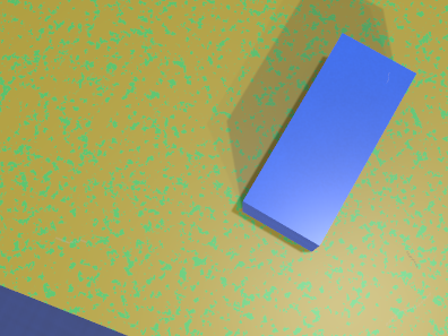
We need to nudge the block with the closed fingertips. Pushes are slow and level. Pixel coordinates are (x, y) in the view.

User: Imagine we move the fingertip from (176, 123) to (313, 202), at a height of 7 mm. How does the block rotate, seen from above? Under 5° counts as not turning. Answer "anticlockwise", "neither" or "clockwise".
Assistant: anticlockwise
